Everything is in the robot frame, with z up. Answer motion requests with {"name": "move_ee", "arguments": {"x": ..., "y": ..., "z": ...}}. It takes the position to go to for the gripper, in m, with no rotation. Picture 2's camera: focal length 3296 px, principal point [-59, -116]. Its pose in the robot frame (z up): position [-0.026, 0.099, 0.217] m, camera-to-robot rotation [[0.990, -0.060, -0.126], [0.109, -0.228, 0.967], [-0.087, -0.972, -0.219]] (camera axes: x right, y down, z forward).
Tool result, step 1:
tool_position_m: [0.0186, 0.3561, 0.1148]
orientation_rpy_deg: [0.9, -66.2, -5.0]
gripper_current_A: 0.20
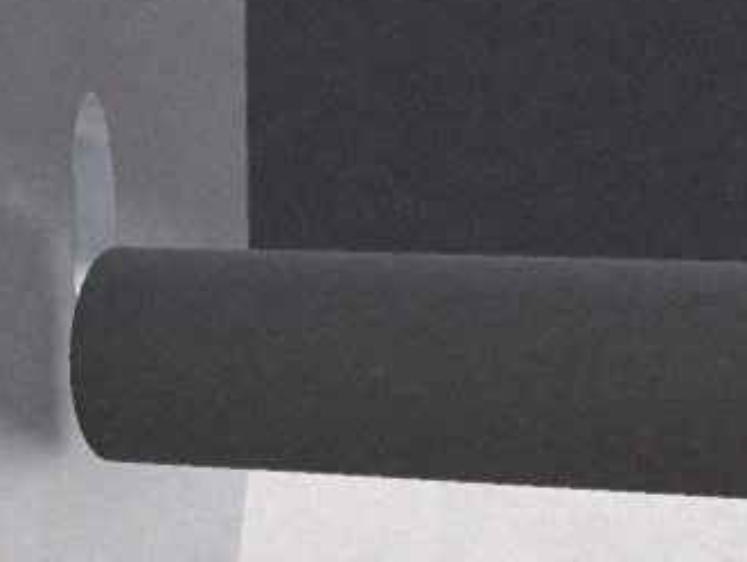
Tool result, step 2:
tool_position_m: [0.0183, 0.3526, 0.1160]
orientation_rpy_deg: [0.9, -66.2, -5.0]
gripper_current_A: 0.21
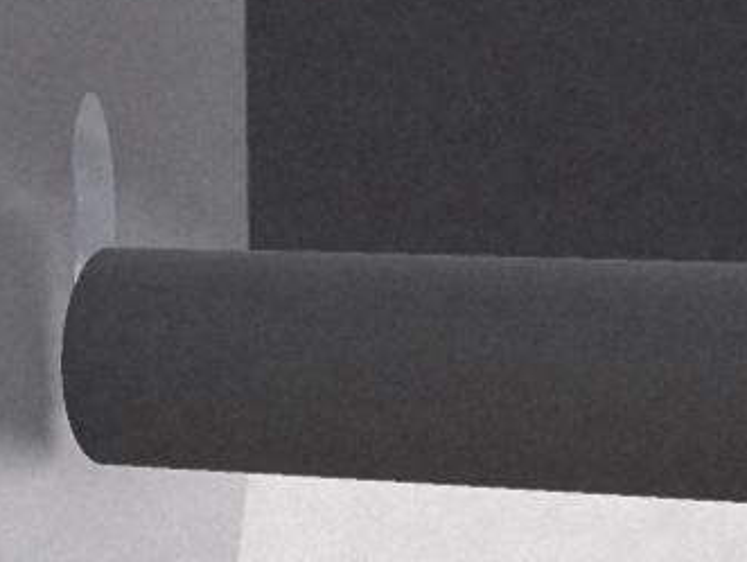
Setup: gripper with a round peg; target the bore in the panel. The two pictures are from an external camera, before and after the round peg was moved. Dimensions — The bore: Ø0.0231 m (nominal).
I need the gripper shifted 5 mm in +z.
{"name": "move_ee", "arguments": {"x": 0.0183, "y": 0.3526, "z": 0.1210}}
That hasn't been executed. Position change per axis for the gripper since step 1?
[-0.0003, -0.0035, 0.0012]
